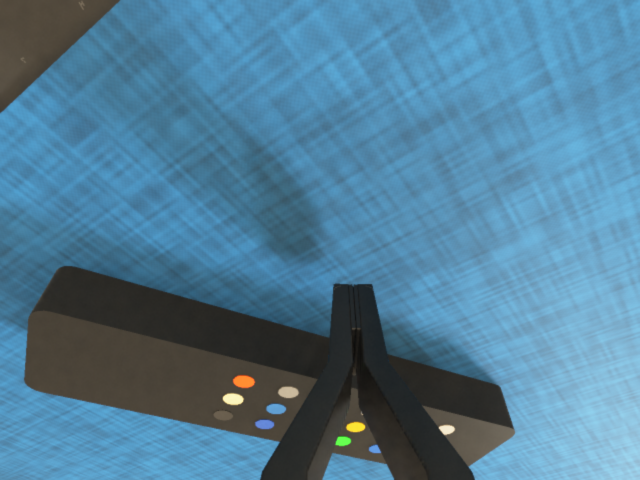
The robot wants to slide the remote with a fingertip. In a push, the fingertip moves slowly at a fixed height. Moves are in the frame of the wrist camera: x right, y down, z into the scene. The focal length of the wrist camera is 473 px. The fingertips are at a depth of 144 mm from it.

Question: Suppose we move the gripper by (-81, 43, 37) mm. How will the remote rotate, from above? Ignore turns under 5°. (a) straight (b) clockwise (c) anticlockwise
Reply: c

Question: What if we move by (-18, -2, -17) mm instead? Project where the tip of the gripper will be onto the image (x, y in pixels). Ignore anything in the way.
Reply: (287, 310)

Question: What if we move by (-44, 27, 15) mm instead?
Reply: (218, 383)
